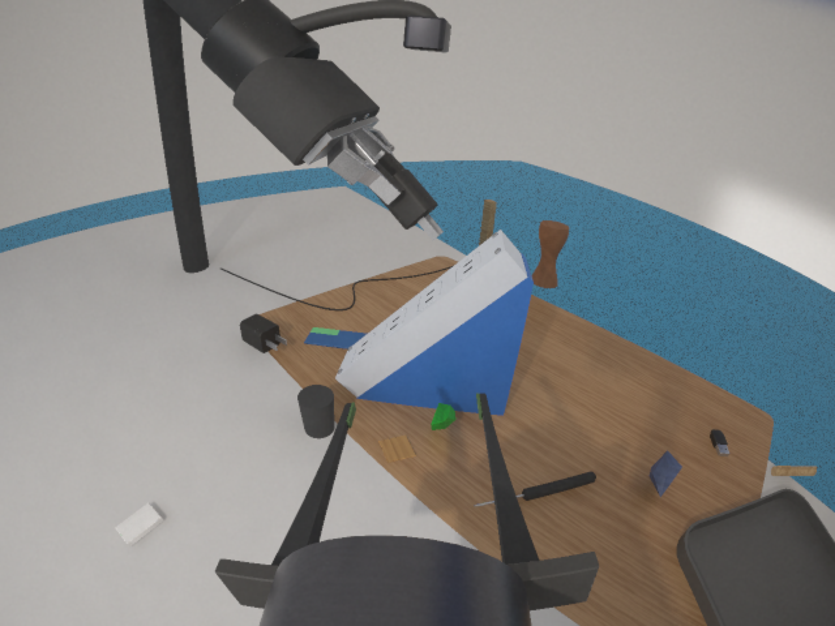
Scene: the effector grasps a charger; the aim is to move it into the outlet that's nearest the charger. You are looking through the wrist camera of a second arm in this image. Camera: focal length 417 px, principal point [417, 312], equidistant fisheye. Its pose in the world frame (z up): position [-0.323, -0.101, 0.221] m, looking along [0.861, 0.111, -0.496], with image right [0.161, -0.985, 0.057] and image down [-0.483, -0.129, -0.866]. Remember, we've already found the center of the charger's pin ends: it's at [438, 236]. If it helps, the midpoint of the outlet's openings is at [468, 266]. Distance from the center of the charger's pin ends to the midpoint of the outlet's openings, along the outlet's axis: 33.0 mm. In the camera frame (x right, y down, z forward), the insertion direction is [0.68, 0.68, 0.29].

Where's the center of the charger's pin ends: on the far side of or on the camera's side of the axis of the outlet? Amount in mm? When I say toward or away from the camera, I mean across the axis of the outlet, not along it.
Hard to tell from this view: somewhere between 3 mm to the camera's side and 11 mm to the far side. I'd look again from closer, or from another side.
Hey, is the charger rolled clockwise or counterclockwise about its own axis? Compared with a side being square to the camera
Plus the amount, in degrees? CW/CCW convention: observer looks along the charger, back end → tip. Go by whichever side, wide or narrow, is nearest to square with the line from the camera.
Hard to tell from this view: probably between 44° clockwise and 11° clockwise. I'd look again from closer, or from another side.
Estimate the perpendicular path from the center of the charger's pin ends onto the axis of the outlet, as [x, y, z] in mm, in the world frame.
[0.5, -0.6, 0.6]
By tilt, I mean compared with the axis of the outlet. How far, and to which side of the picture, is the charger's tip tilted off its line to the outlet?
3° to the left
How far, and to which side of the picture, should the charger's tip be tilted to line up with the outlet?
3° to the right
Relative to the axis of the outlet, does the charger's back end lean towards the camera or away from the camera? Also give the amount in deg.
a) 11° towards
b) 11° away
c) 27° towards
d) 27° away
b
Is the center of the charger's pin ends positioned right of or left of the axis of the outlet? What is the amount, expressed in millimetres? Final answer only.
left, 1 mm
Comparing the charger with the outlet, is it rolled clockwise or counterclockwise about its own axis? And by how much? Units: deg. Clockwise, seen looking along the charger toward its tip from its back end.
Can't tell exactly from this view: somewhere between 19° clockwise and 13° counterclockwise. I'd look again from closer, or from another side.
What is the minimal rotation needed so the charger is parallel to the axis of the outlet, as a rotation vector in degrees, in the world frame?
[0, -8, 9]
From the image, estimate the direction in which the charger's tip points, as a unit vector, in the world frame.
[-0.17, -0.72, -0.68]
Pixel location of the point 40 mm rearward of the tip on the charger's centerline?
[403, 195]
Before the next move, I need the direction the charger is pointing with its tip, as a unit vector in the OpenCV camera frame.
[0.64, 0.76, 0.11]
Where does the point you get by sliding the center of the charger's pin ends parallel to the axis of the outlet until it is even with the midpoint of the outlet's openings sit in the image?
[467, 267]
